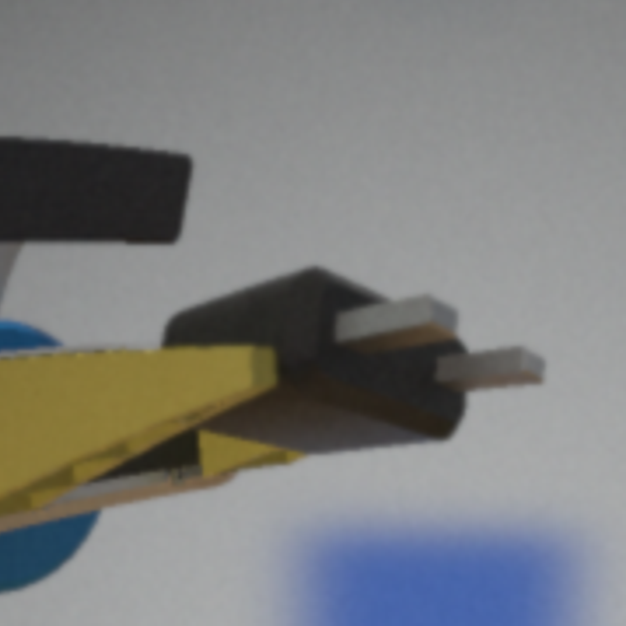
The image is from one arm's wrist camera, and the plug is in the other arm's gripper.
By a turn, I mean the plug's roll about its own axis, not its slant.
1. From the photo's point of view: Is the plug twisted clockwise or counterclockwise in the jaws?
clockwise
